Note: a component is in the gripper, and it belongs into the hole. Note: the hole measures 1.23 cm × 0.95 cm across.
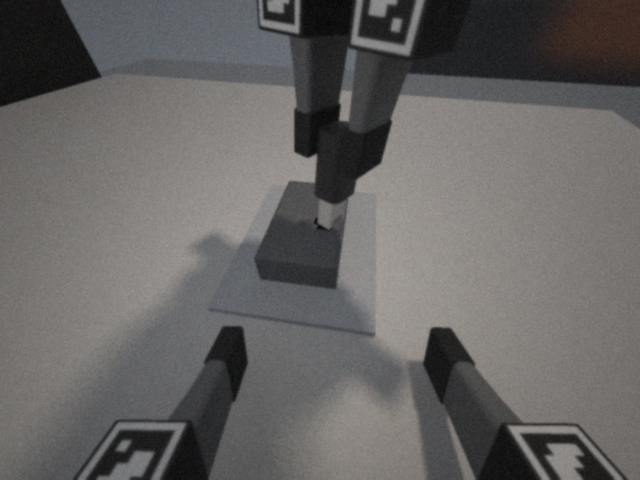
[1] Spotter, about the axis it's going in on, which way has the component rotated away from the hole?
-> Clockwise
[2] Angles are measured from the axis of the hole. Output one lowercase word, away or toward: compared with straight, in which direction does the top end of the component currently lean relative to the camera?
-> away
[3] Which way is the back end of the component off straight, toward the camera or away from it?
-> Away from the camera, by 4°.
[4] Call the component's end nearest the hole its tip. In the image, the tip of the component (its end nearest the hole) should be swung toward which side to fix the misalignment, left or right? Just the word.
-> right
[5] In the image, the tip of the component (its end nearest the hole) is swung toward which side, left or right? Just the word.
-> left
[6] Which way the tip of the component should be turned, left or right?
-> It should be turned to the right.
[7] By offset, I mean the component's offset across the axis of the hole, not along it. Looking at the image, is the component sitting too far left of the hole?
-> No
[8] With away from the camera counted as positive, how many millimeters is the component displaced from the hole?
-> -7.7 mm
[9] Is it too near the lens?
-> Yes
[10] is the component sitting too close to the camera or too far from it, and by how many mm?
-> too close to the camera, 7.7 mm
